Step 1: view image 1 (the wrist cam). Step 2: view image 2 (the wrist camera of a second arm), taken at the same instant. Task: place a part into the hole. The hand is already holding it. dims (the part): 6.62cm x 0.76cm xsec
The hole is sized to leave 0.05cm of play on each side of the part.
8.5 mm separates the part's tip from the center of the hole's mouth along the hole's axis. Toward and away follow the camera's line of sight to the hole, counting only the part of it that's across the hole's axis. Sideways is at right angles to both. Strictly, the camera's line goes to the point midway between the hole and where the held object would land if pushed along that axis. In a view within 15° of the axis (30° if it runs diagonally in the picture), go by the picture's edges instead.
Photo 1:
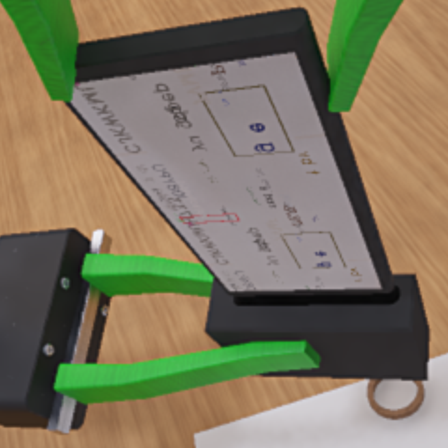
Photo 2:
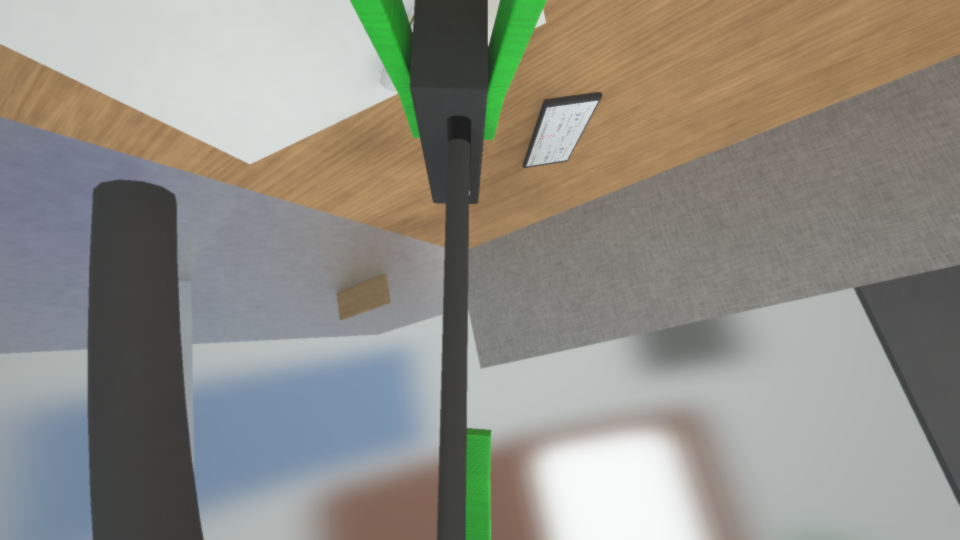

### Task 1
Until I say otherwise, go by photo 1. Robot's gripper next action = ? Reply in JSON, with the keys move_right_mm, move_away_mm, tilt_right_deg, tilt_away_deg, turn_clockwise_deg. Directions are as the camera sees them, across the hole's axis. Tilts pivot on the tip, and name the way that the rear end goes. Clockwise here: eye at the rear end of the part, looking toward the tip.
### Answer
{"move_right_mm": 0.2, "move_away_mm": -0.2, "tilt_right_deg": 0, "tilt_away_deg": 0, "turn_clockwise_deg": 0}
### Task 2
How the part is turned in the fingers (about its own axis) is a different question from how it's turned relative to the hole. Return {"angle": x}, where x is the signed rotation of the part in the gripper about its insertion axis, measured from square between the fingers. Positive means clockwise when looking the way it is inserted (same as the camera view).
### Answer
{"angle": 8}
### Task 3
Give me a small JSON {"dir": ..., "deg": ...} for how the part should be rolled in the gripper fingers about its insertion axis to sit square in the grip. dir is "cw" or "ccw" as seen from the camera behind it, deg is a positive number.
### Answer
{"dir": "ccw", "deg": 8}
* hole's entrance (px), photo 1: (313, 295)
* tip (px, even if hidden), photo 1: (306, 286)
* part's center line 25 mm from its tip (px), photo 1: (288, 255)
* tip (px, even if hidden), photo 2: (459, 184)
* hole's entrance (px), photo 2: (459, 167)
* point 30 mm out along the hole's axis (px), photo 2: (458, 233)
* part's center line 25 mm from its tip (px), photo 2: (458, 241)
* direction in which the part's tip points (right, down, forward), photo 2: [0.00, -0.97, 0.24]
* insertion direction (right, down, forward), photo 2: [0.00, -0.97, 0.24]
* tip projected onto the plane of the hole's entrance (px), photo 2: (460, 166)
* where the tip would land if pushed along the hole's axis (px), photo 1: (312, 295)
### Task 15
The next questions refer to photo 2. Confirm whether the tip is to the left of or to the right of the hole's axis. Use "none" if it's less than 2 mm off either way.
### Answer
none
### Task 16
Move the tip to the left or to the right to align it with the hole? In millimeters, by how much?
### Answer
0.0 mm
